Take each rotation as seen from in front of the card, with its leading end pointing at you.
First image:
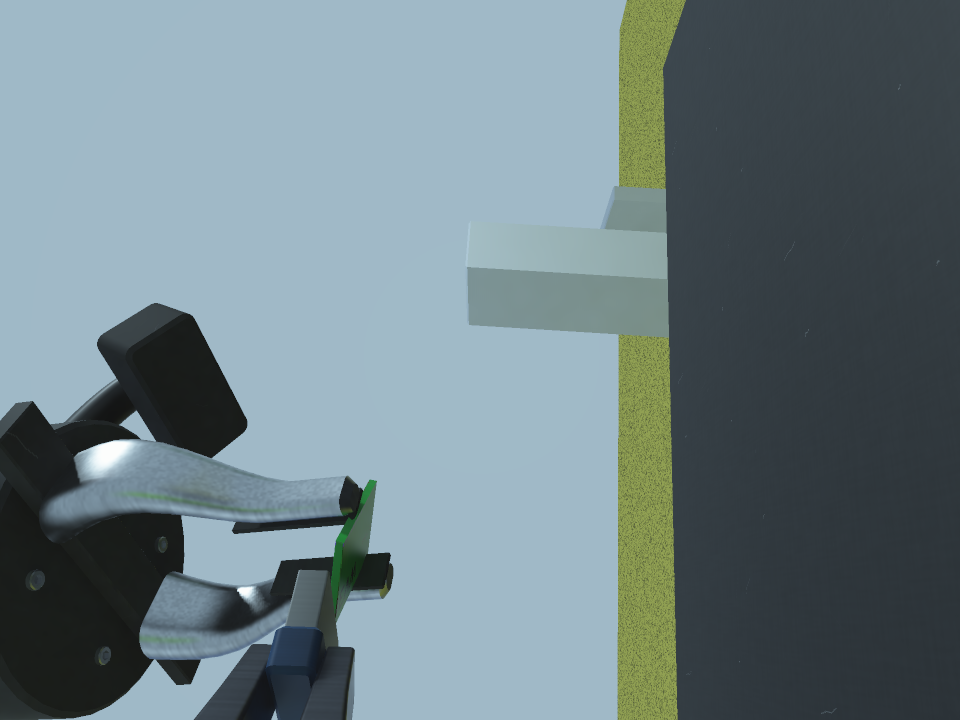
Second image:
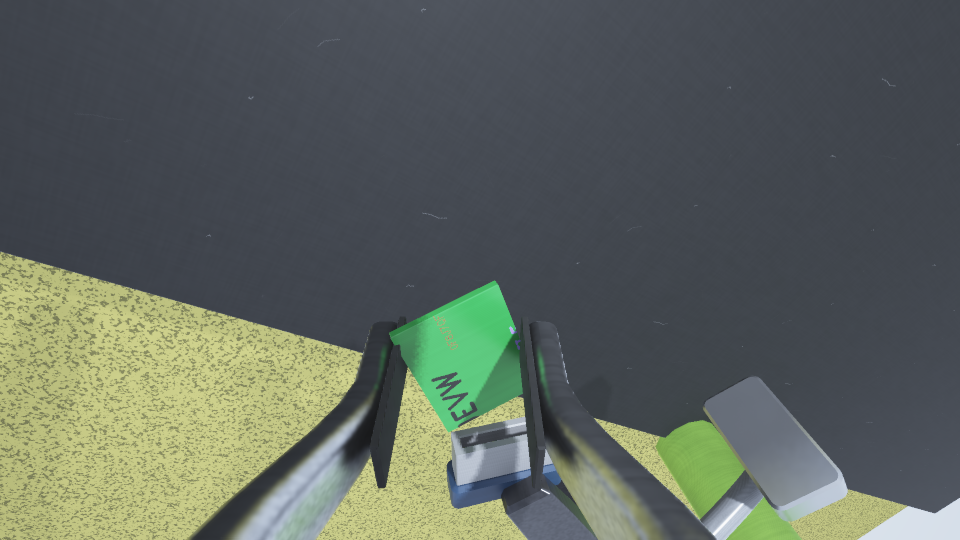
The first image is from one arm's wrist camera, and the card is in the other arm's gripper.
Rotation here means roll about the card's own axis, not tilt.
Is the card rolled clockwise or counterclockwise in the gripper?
clockwise

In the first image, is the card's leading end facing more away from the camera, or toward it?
toward
